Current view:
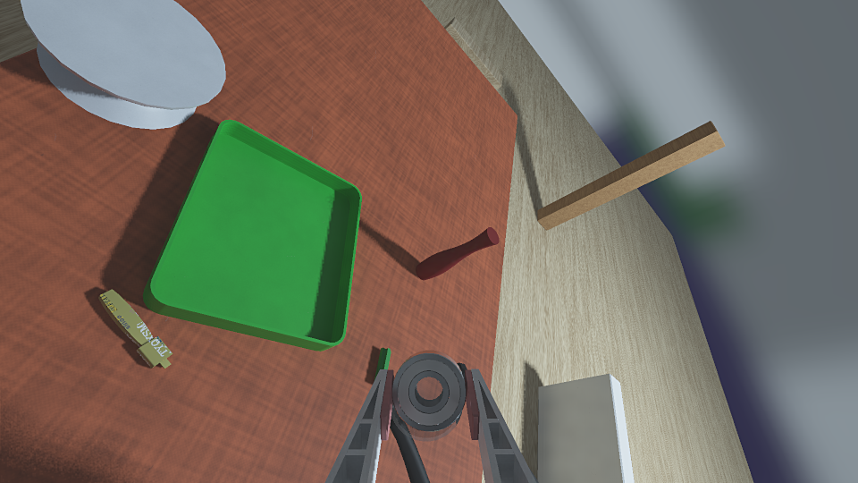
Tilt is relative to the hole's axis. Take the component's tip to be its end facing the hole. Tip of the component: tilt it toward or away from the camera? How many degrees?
Toward, 6°

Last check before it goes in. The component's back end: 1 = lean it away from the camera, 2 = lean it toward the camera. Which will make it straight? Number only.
1

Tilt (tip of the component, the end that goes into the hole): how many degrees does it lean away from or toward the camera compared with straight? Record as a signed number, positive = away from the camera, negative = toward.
6°

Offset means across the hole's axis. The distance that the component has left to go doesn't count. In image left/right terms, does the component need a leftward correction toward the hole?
Yes

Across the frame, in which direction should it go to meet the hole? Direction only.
left

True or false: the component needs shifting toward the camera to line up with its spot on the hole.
False

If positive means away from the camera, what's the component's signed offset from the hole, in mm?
-9.5 mm
